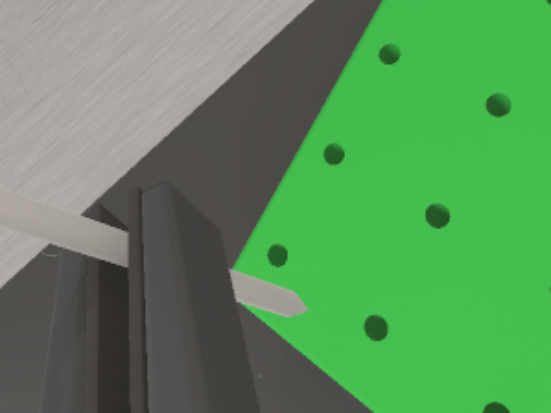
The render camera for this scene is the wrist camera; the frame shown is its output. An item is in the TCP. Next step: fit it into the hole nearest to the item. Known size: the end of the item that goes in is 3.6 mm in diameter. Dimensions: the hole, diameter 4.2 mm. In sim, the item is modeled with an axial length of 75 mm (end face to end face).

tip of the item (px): [306, 309]
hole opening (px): [375, 327]
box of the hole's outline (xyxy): [364, 314, 388, 341]
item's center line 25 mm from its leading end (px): [213, 278]
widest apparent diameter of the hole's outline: 27 px
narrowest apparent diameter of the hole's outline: 23 px
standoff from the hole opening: 26.9 mm
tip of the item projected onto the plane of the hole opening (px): [373, 322]
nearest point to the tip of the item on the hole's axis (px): [308, 315]

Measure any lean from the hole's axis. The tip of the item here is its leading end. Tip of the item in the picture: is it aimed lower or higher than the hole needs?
lower

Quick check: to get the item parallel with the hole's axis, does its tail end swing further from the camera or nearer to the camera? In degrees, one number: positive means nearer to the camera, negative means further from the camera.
3

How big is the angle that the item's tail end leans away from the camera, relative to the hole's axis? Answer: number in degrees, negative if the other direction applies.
3
